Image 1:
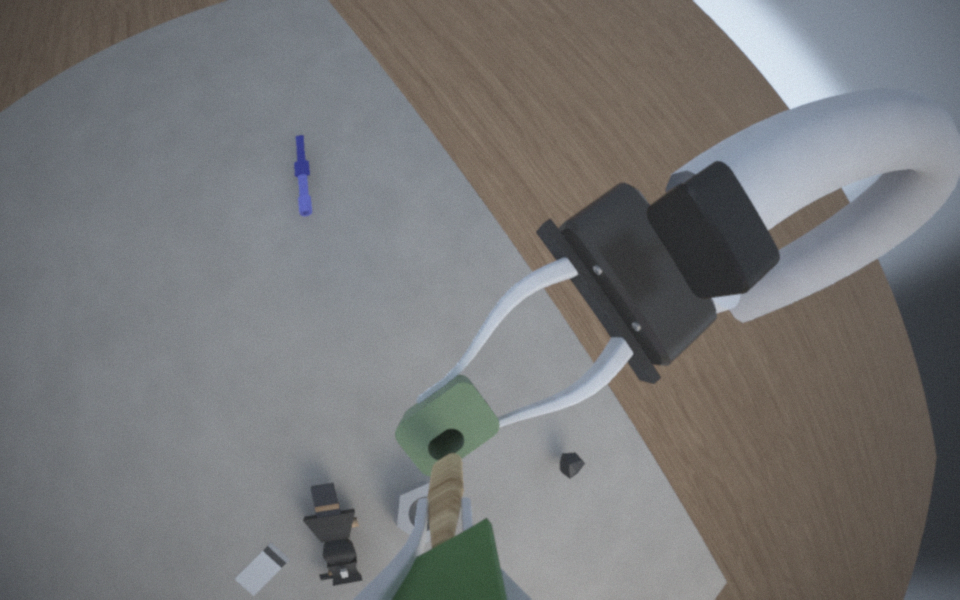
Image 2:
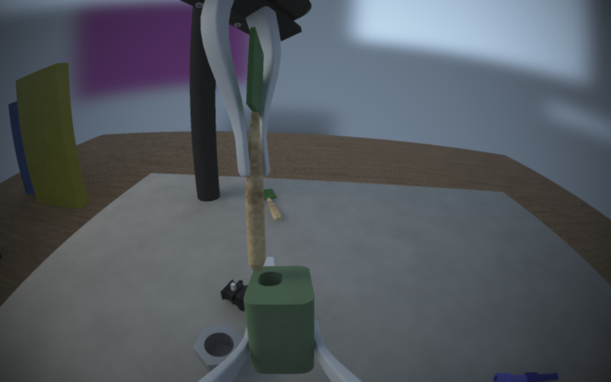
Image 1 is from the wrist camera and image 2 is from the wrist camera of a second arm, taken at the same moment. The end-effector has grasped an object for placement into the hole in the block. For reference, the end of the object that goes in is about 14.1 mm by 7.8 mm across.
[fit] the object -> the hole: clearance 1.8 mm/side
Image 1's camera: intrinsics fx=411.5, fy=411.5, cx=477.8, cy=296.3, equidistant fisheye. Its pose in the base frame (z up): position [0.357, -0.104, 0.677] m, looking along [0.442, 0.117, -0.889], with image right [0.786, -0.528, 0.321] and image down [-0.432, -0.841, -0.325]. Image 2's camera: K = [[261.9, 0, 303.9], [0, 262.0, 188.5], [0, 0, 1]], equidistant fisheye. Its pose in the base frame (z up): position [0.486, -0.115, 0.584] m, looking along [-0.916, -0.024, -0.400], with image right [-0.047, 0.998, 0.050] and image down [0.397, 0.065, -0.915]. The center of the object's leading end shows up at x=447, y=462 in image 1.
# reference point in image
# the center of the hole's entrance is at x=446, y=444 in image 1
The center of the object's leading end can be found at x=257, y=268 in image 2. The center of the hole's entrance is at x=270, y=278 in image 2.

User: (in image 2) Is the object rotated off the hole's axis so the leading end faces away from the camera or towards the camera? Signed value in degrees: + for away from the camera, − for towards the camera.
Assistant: -2

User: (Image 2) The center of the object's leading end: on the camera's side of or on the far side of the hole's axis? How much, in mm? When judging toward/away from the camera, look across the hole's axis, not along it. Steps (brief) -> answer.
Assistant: Image 2: leading end at x=257, y=268, hole at x=270, y=278
Image 1: leading end at x=447, y=462, hole at x=446, y=444
Let g be the gap along the axis, d the offset away from image 2's camera, and s the offset to the right in image 2
s ≈ -5.7 mm
In image 2 it looks 5.4 mm out along the axis: 0.92 g + 0.4 d + 0.01 s = 5.4
In image 1 it looks 0.3 mm across the axis (right is positive): -0.74 d - 0.67 s = 0.3
Solving: g = 3.9 mm, d = 4.8 mm
Final answer: Far side, 4.8 mm

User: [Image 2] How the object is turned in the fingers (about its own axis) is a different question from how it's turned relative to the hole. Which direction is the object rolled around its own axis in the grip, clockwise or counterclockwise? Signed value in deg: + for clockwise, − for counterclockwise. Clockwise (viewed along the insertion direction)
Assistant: -32

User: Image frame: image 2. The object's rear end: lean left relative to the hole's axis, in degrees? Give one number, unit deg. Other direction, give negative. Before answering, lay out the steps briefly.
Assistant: Leading end at x=257, y=268
50 mm back along its center line: x=254, y=165
If it were straight, that would be at x=254, y=165
The difference has a component of 0.6 px right
At about 2.12 px/mm, that's 0.6 / 2.12 = 0.3 mm
Its rear end leans asin(0.3 / 50) = 0° that way
Final answer: 0
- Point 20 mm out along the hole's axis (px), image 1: x=446, y=457
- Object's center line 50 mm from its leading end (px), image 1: x=444, y=509
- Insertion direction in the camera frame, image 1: [-0.08, 0.10, 0.99]
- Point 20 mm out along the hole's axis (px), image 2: x=268, y=238
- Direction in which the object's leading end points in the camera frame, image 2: [0.01, 1.00, 0.04]
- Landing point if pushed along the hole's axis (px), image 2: x=258, y=275
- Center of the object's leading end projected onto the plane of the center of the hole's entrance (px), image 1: x=447, y=460
